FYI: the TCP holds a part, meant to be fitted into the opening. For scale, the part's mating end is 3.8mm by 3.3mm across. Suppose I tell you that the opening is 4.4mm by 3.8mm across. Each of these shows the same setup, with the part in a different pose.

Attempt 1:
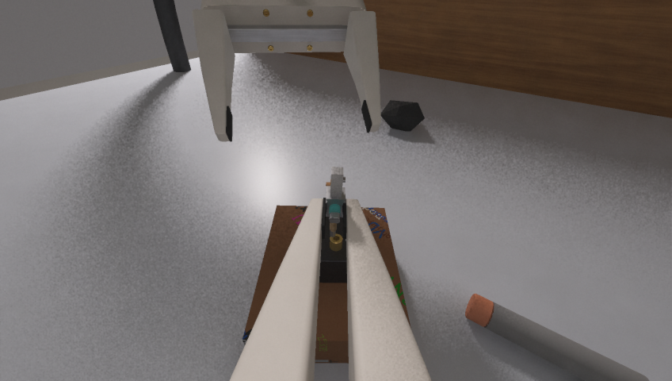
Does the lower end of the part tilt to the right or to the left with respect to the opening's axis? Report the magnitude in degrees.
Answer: left, 1°
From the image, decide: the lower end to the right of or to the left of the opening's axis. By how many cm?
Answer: left, 0.2 cm
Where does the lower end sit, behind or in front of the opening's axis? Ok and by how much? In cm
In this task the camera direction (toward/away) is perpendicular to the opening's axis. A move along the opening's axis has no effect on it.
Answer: 0.0 cm
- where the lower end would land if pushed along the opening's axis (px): (332, 237)
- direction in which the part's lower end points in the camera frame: [-0.06, 0.78, 0.63]

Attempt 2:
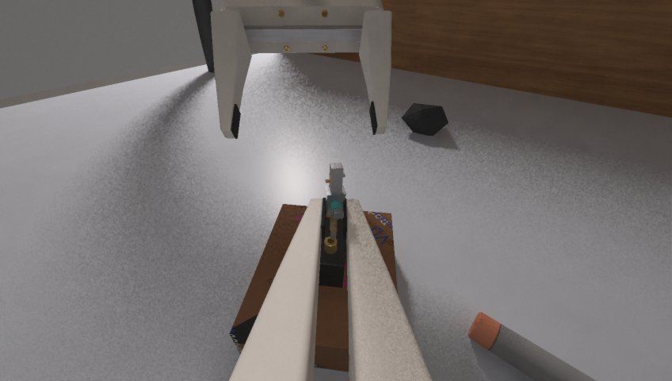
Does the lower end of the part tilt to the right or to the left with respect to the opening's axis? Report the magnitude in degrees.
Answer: left, 1°
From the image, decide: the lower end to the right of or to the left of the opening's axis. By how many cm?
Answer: right, 0.1 cm
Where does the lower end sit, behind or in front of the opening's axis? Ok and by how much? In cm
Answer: 0.0 cm
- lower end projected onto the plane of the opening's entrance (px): (333, 240)
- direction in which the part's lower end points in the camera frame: [-0.04, 0.86, 0.51]

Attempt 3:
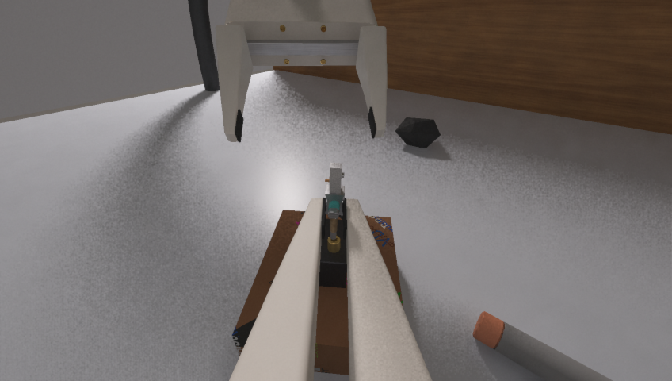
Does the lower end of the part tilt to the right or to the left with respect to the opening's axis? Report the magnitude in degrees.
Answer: left, 1°
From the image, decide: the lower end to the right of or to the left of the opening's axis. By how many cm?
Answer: left, 0.1 cm
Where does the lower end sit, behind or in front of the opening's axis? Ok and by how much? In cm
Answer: in front, 0.1 cm
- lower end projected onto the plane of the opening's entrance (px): (333, 240)
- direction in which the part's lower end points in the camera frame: [-0.04, 0.86, 0.51]

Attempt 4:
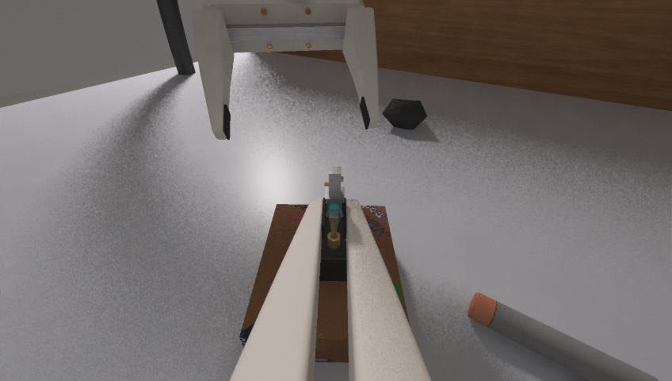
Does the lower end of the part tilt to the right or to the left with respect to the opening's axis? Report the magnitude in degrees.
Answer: 0°
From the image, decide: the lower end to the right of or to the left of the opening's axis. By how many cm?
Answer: 0.0 cm
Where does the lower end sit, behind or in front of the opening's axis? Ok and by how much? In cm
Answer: 0.0 cm
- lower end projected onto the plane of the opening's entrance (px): (333, 235)
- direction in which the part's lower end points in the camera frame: [-0.02, 0.78, 0.62]

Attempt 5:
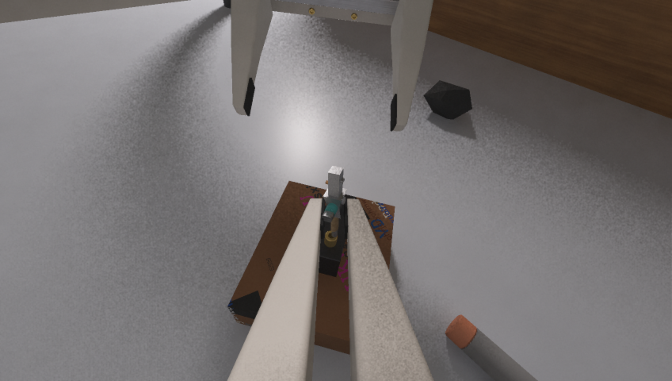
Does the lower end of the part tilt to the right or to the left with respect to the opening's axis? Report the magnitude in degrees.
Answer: right, 7°
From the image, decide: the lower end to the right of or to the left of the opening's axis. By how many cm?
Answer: right, 0.2 cm
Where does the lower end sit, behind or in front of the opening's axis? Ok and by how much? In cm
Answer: in front, 0.1 cm
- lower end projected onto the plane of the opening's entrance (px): (334, 237)
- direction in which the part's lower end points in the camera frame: [-0.02, 0.78, 0.62]

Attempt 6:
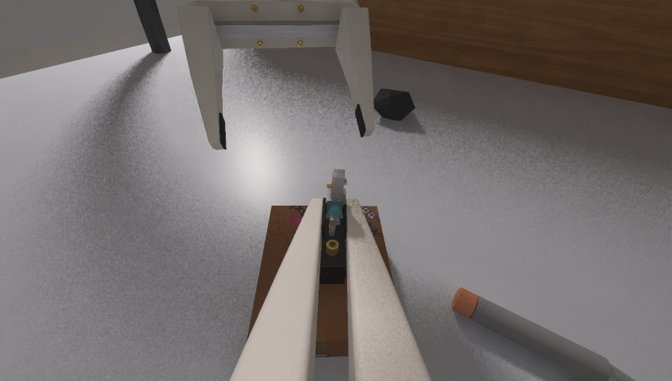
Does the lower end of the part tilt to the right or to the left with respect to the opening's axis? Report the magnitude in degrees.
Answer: left, 2°
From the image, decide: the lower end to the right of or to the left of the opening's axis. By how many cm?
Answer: left, 0.1 cm
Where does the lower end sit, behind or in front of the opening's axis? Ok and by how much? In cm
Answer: 0.0 cm
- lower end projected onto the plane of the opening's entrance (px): (330, 244)
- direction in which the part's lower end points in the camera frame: [-0.09, 0.73, 0.67]
